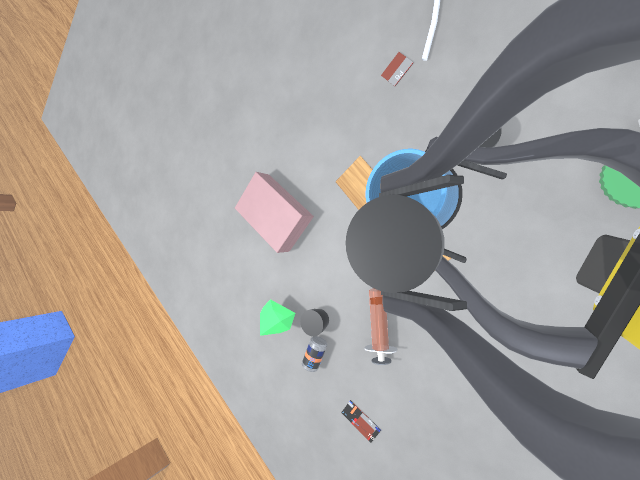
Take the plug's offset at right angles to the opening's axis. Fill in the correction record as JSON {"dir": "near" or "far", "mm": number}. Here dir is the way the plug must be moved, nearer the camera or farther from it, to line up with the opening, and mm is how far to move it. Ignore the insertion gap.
{"dir": "far", "mm": 11.2}
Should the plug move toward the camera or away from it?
away
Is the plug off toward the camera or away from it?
toward
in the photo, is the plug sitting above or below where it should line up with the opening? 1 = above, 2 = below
2
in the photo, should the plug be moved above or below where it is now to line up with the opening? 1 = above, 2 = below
1
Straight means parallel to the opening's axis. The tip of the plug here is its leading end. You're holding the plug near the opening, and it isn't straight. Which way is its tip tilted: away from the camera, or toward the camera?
away
